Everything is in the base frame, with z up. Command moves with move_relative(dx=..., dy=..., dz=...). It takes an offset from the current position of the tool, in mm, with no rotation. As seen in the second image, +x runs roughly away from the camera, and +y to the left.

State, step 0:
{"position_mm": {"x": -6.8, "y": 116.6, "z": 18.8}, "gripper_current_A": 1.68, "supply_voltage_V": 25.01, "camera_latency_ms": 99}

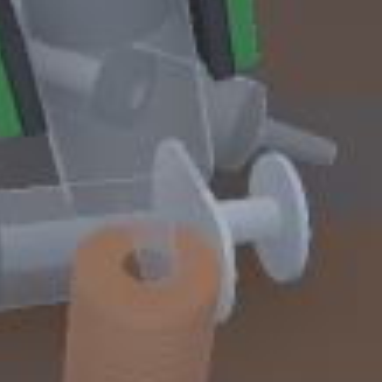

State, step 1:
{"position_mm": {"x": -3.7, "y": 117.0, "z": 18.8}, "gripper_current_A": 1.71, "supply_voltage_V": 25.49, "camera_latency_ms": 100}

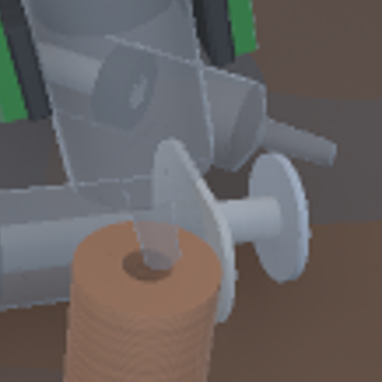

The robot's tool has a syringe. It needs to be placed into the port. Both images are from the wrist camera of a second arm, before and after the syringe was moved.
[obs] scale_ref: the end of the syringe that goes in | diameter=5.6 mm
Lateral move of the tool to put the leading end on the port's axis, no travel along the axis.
move_relative(dx=-0.1, dy=1.7, dz=0.0)
